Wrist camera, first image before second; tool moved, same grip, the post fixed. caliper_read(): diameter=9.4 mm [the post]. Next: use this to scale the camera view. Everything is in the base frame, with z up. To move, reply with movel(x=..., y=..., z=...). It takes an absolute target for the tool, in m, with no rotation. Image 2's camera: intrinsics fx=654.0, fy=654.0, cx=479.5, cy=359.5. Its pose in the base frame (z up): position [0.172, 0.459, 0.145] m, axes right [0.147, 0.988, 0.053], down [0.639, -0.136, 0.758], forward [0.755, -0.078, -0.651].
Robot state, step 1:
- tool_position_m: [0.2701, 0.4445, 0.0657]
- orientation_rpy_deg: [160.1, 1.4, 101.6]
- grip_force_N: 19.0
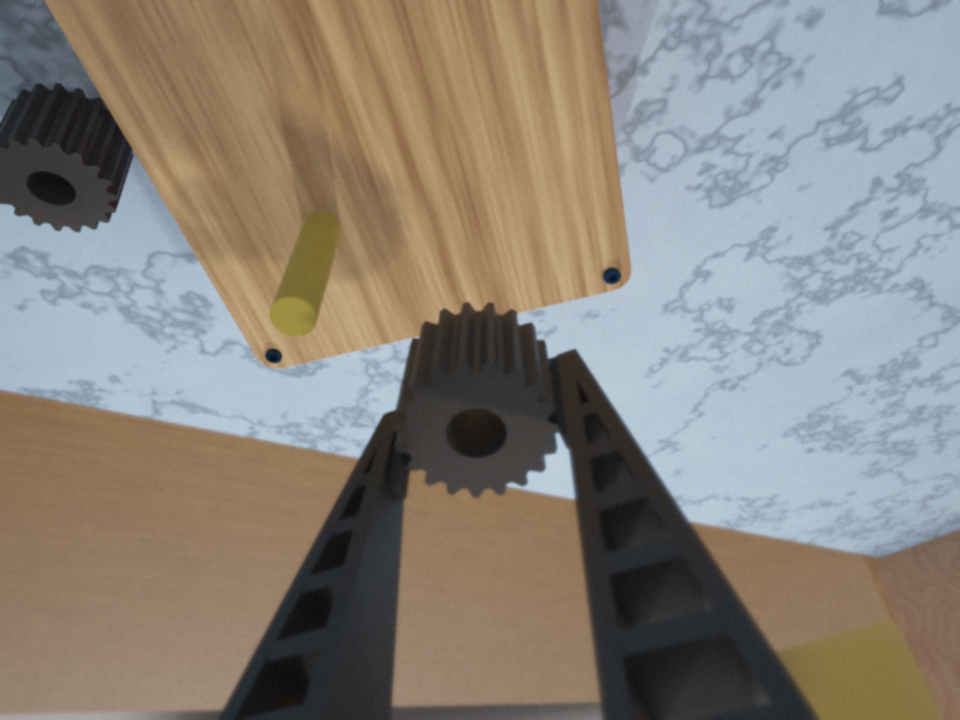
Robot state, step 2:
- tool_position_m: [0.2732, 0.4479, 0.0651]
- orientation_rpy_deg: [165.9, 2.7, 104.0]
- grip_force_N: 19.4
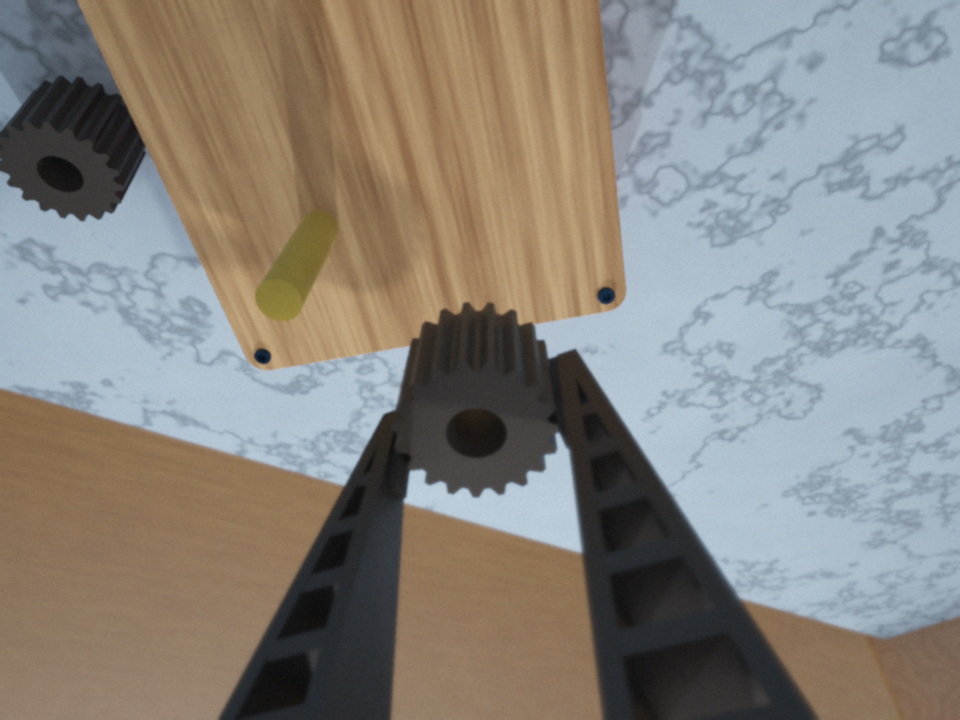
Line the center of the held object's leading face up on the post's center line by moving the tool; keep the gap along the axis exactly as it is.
movel(x=0.2542, y=0.4107, z=0.0588)

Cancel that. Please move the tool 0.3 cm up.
movel(x=0.2732, y=0.4479, z=0.0681)
